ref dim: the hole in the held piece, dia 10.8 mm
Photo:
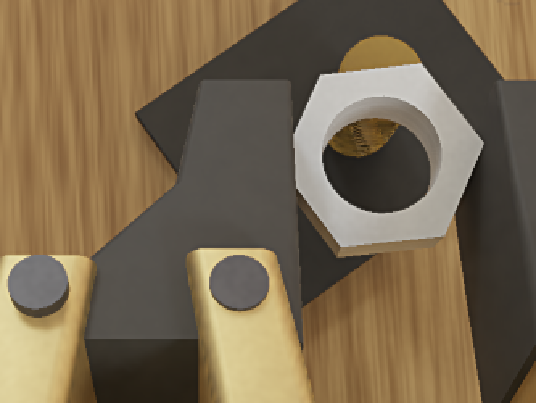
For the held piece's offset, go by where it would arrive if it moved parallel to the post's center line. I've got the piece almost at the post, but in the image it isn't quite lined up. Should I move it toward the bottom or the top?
top
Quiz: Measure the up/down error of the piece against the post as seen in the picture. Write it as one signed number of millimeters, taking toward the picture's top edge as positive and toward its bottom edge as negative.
-14.3 mm
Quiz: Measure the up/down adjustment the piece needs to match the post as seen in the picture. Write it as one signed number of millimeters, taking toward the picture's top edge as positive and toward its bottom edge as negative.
+14.3 mm
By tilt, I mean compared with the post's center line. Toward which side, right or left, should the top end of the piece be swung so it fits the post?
right
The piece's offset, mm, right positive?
-3.8 mm
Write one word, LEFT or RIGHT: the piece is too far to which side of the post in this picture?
LEFT
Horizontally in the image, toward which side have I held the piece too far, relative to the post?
The left.
